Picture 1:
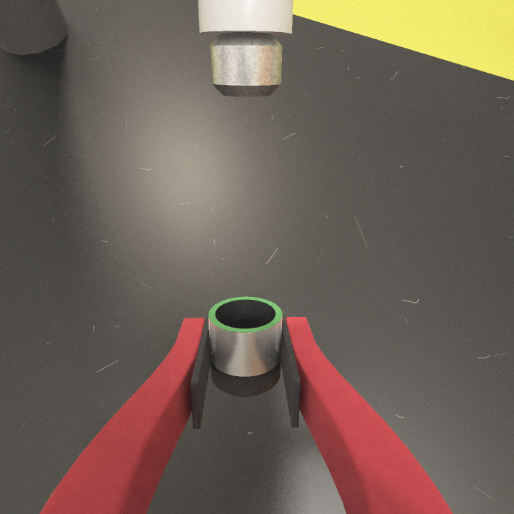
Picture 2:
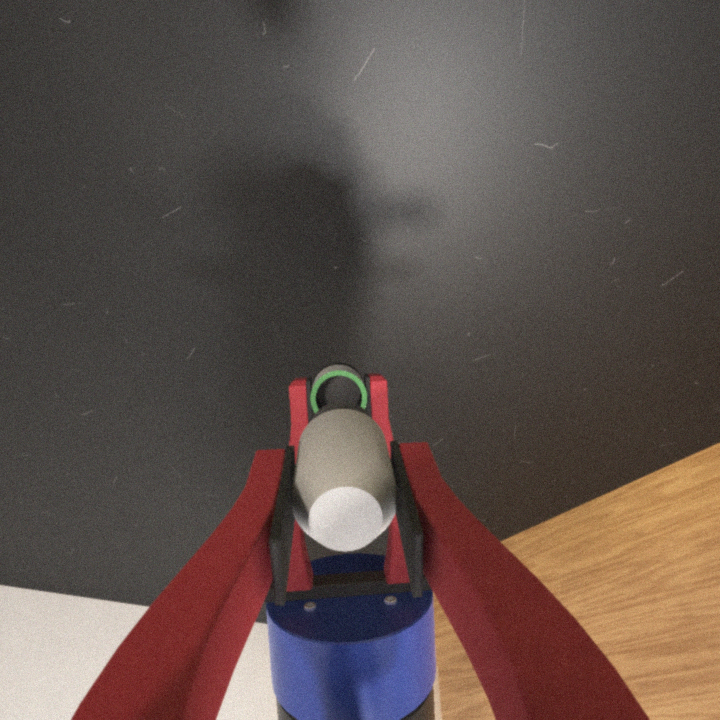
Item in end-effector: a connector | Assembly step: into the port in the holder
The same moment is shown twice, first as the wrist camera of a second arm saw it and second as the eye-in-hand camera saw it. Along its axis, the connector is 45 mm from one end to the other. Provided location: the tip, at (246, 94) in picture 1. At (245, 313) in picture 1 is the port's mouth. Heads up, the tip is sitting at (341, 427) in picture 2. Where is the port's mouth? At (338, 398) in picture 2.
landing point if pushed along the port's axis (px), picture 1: (246, 305)
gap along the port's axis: 63 mm
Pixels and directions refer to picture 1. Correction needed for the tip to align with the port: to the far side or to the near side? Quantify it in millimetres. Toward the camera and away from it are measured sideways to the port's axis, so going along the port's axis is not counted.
near side, 5 mm
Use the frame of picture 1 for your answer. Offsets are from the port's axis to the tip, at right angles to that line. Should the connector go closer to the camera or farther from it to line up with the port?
Closer
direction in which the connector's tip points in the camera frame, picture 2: [-0.05, -0.28, 0.96]
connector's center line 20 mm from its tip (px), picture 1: (245, 5)
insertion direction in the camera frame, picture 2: [-0.05, -0.15, 0.99]
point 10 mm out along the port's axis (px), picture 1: (245, 283)
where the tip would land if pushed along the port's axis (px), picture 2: (339, 385)
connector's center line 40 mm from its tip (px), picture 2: (345, 505)
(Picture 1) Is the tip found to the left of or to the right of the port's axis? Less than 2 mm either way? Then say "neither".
neither
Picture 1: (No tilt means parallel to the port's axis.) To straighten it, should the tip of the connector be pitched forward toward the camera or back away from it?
The tip should be pitched forward toward the camera.
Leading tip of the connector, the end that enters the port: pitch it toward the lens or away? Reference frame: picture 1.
Toward the lens
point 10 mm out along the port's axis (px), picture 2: (339, 404)
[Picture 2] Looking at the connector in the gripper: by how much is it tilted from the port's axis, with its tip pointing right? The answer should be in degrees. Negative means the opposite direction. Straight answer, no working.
0
